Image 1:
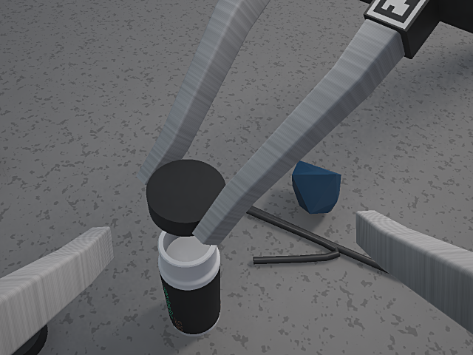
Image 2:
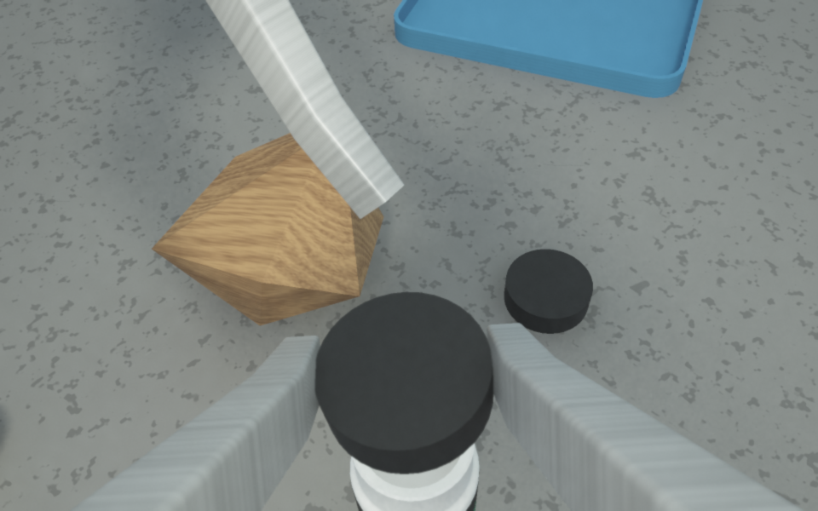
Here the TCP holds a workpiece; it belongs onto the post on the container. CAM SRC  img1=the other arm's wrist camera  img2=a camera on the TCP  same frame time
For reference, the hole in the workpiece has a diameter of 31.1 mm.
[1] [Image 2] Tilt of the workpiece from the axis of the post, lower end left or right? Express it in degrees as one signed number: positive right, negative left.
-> 5
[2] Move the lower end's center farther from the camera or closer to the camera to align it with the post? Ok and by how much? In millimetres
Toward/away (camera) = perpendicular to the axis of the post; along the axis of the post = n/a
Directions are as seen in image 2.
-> farther, 2 mm
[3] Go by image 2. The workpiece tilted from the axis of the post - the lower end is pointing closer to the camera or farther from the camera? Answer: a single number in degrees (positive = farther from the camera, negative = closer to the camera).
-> -1
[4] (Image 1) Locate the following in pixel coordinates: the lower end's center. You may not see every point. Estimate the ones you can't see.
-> (187, 204)
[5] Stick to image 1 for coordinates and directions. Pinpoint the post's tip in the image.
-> (187, 240)
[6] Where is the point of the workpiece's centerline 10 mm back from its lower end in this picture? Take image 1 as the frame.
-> (186, 190)
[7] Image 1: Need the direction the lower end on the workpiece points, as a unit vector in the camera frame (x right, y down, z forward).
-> [-0.07, 0.63, 0.77]
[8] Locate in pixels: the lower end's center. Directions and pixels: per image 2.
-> (408, 392)
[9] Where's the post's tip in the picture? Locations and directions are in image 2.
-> (412, 437)
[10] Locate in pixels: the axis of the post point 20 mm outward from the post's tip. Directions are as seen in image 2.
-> (409, 398)
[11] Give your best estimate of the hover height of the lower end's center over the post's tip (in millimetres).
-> 27 mm
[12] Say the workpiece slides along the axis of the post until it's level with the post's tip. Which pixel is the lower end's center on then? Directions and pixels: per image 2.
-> (413, 446)
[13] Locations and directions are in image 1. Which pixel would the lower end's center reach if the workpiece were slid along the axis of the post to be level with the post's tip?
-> (190, 238)
